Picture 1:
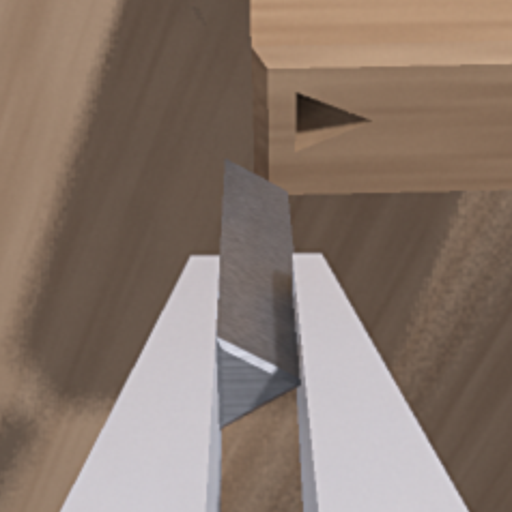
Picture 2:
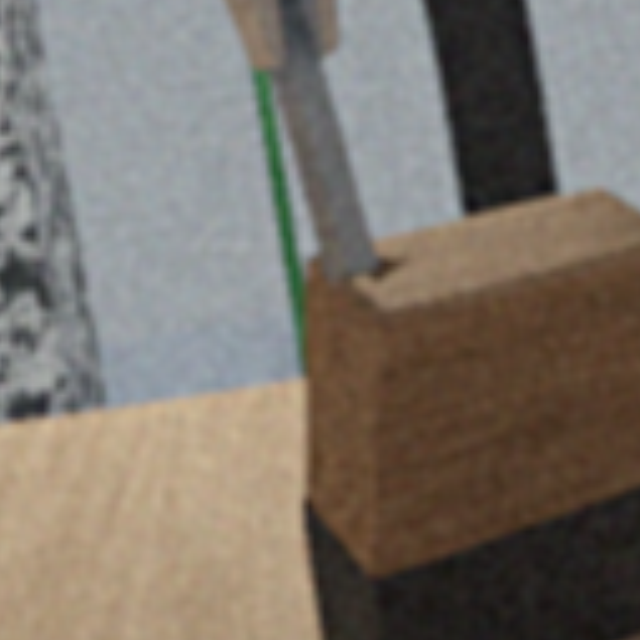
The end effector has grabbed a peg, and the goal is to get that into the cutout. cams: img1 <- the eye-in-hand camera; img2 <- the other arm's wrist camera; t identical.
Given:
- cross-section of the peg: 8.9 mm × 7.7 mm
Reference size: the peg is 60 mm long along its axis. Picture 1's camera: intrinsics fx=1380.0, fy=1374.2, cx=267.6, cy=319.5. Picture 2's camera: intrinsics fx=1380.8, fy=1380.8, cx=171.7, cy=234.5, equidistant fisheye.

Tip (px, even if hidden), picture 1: (246, 191)
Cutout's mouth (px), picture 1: (321, 122)
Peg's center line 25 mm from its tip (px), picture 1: (246, 255)
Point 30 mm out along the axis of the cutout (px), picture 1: (333, 326)
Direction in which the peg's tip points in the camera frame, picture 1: [-0.02, -0.37, 0.93]
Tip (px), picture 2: (352, 277)
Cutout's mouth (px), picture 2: (378, 266)
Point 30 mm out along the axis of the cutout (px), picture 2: (380, 98)
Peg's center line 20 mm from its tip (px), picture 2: (319, 158)
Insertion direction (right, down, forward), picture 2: [0.05, 0.90, 0.43]
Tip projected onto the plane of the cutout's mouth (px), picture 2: (352, 299)
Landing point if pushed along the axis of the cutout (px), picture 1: (246, 166)
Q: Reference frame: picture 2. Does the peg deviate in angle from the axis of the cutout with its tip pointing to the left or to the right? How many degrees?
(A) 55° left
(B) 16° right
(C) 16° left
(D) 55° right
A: B
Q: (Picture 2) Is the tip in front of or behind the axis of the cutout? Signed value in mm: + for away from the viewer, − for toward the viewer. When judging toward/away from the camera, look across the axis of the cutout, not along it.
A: -12
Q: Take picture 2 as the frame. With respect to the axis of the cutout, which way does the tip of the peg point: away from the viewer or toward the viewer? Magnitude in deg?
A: Toward, 31°
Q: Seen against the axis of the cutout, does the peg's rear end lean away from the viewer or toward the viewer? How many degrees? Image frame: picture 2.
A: Away, 31°
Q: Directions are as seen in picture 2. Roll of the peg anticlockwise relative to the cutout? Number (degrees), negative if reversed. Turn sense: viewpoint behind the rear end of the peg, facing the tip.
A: 0
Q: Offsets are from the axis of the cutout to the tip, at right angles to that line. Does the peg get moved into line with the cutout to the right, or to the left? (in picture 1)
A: right
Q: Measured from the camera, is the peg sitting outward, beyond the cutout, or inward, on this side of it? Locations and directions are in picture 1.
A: Outward
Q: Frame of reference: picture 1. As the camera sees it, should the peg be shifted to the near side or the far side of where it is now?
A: the near side
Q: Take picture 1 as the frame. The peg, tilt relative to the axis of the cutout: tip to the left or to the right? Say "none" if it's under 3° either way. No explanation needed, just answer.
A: none
